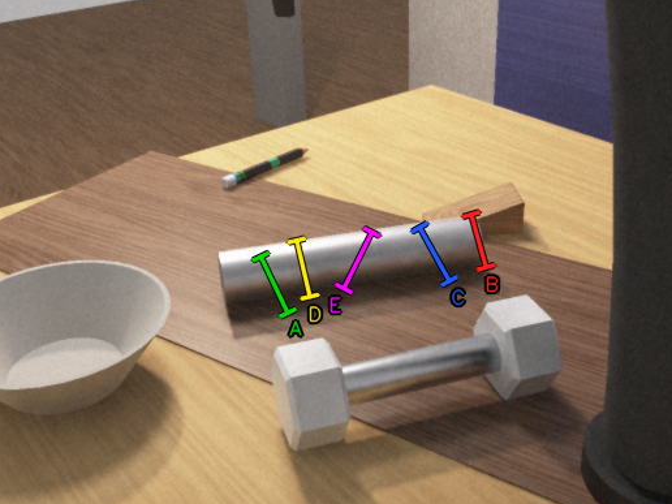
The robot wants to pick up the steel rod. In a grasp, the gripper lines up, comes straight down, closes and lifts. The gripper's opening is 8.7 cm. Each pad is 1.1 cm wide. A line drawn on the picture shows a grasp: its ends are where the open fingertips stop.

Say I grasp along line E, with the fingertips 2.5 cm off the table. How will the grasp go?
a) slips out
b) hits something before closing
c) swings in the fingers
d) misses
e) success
a
